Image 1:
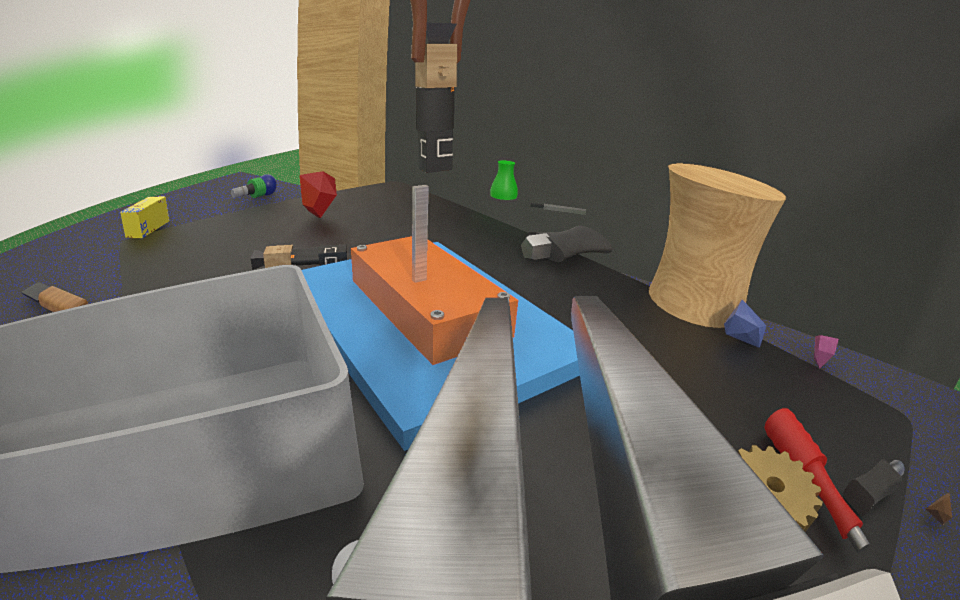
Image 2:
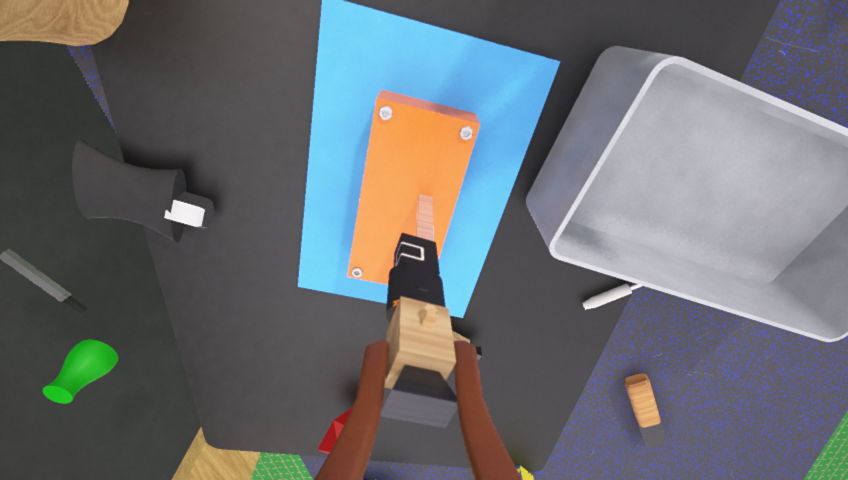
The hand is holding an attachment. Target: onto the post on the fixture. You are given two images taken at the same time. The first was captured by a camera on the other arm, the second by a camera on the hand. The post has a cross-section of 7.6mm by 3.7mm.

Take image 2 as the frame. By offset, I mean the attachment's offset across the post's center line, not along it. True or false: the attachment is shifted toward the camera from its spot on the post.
True

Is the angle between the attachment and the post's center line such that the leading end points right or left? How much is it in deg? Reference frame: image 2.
2.7° left

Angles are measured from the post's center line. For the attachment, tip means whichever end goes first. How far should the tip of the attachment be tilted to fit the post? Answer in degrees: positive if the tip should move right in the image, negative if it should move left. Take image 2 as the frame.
+2.7°

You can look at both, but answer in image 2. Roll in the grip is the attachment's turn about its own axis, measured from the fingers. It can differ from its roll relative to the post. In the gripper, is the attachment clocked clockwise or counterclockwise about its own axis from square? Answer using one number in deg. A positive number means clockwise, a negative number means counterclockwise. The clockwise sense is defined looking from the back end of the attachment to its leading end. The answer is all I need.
19.6

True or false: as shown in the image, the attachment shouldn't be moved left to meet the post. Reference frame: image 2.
True

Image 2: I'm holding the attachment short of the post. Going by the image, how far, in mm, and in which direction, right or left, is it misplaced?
3.6 mm, left
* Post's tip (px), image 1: (420, 186)
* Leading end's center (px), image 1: (435, 169)
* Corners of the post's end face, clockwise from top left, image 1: (412, 186), (425, 184), (429, 186), (415, 188)
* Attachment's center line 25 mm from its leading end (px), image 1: (435, 119)
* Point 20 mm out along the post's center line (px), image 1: (421, 147)
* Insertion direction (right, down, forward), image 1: [-0.06, 0.88, 0.47]
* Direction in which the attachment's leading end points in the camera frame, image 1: [-0.03, 0.87, 0.50]
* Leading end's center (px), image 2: (415, 247)
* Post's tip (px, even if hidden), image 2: (424, 249)
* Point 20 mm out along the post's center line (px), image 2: (423, 277)
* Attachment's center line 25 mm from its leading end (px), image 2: (416, 287)
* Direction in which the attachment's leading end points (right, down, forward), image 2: [-0.04, -0.53, 0.85]
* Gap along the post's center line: 9.7 mm
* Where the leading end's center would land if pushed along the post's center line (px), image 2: (415, 235)
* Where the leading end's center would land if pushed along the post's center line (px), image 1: (434, 188)

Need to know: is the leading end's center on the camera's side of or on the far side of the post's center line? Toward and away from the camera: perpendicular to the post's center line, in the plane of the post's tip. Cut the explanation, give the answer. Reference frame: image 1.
Camera's side

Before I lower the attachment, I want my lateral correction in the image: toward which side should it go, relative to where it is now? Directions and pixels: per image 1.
The left.

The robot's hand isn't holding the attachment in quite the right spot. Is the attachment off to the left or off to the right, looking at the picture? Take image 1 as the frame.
It's off to the right.
